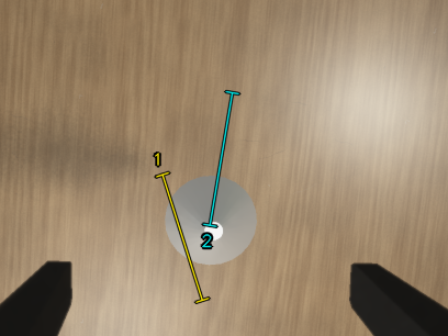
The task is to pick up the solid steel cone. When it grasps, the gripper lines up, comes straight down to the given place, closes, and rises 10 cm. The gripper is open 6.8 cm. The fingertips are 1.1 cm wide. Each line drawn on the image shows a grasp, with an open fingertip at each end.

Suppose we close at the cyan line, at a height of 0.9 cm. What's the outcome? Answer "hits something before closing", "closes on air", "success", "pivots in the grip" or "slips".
hits something before closing
